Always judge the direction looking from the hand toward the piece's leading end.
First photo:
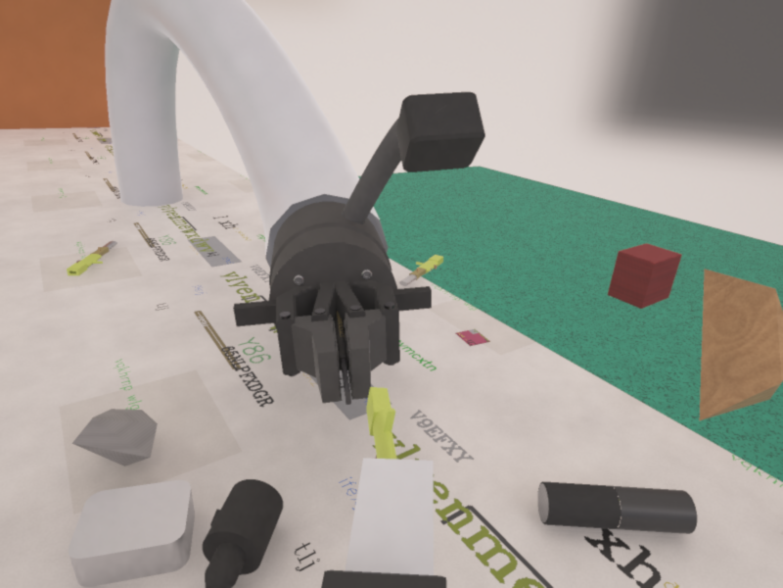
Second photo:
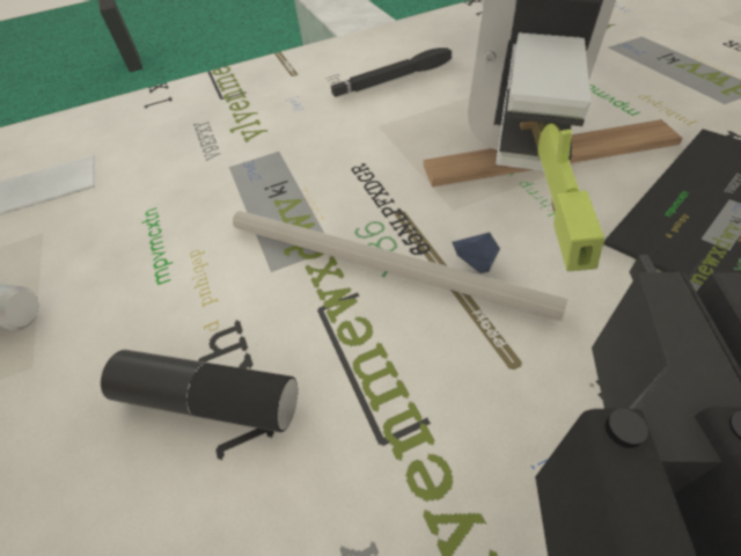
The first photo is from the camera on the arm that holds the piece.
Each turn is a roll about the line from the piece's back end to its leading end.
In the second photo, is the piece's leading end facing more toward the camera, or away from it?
toward
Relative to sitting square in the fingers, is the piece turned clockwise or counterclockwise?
clockwise
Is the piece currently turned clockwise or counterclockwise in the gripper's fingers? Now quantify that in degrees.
clockwise, 11.1°
